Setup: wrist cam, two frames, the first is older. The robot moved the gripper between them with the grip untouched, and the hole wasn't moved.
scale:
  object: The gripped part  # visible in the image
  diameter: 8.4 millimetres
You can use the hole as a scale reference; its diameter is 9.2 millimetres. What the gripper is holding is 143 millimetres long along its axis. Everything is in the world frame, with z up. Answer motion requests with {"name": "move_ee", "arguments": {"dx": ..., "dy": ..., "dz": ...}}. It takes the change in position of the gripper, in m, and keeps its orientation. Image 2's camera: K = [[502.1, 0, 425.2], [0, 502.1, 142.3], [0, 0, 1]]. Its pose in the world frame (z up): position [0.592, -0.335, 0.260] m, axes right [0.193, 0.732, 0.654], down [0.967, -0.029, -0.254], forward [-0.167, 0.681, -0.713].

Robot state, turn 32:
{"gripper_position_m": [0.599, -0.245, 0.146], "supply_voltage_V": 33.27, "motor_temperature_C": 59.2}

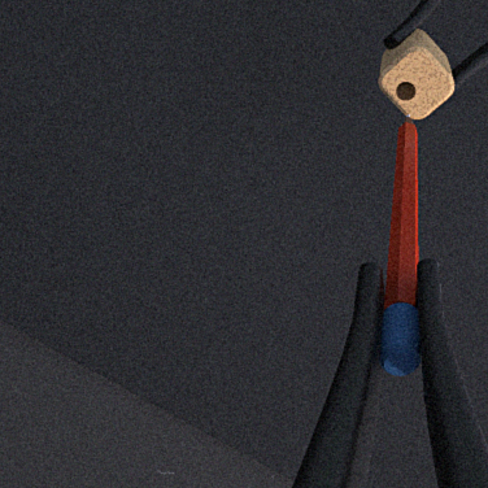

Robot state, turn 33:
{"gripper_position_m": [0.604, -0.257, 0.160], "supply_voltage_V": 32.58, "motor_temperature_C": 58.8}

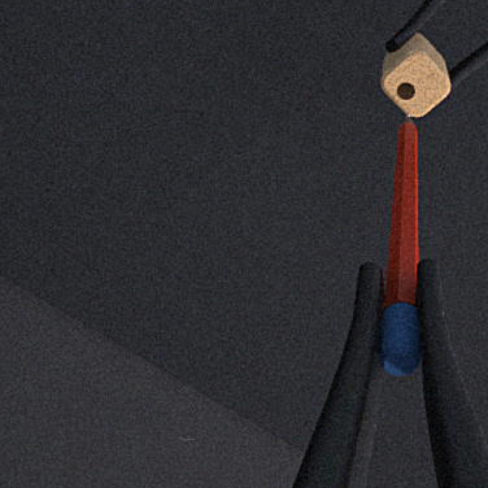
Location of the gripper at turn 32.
[0.599, -0.245, 0.146]
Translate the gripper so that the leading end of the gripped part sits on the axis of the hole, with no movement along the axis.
{"name": "move_ee", "arguments": {"dx": -0.004, "dy": -0.002, "dz": 0.002}}
